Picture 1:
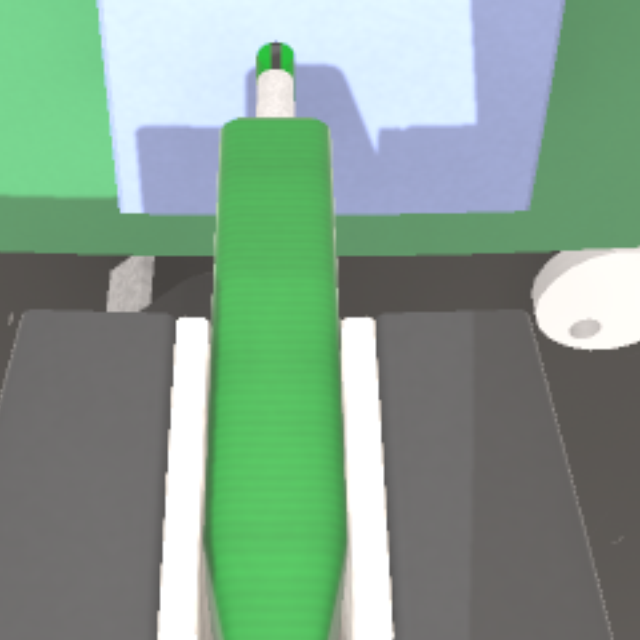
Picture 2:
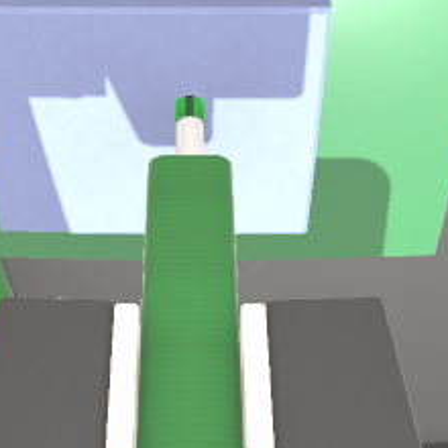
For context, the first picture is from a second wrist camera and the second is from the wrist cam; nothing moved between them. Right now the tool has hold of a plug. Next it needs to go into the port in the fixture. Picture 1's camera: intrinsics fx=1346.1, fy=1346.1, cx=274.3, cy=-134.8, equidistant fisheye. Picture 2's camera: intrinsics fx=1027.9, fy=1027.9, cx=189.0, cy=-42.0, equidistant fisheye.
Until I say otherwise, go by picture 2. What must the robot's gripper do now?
It's lined up and straight, so slide it straight in.
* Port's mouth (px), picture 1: (275, 87)
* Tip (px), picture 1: (275, 111)
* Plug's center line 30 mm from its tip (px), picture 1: (275, 482)
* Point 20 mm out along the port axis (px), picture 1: (275, 307)
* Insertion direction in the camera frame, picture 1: [0.00, -0.54, 0.84]
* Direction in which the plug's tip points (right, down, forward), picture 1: [0.00, -0.54, 0.84]
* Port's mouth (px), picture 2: (189, 129)
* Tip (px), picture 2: (189, 147)
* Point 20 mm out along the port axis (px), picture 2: (189, 300)
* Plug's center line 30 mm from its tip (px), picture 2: (190, 434)
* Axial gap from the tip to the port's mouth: 2 mm
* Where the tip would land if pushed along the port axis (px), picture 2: (189, 129)
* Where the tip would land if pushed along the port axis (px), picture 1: (275, 87)
